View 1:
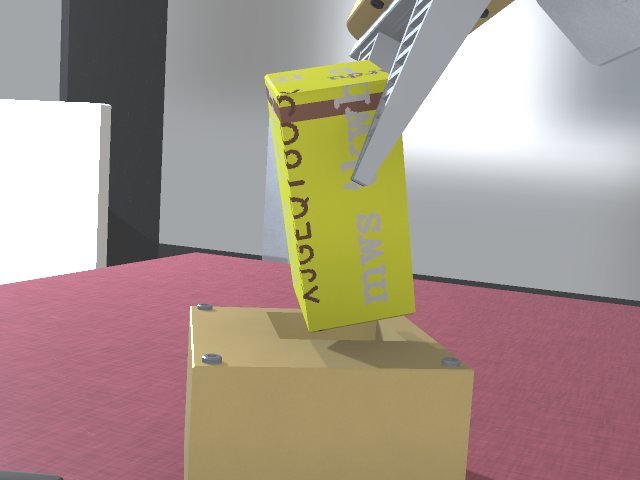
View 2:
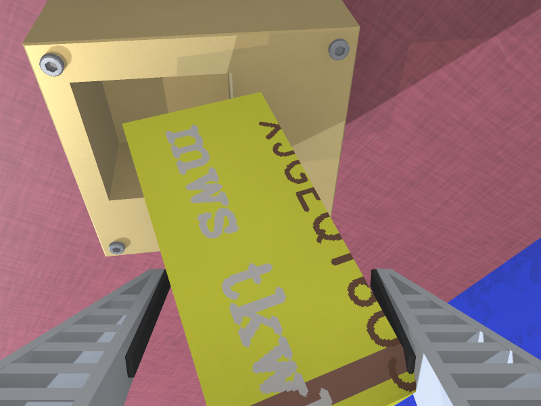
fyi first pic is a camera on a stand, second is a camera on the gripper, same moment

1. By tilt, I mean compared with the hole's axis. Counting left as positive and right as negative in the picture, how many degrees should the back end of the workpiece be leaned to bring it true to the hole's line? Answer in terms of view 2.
16°
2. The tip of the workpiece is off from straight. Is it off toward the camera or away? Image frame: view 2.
toward
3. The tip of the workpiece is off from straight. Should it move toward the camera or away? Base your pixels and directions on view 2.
away
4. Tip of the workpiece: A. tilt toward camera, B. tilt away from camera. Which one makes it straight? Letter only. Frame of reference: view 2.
B
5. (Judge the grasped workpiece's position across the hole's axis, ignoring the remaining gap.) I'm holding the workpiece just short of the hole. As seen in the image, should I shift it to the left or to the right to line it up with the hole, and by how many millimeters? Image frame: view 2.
To the left, 10 mm
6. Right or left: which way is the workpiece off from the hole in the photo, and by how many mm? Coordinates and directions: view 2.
Right, 10 mm
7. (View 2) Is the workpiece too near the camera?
Yes
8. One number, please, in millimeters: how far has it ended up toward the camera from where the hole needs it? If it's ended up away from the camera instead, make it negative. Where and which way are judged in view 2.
+5 mm
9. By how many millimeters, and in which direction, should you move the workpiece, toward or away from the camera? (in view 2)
5 mm away from the camera
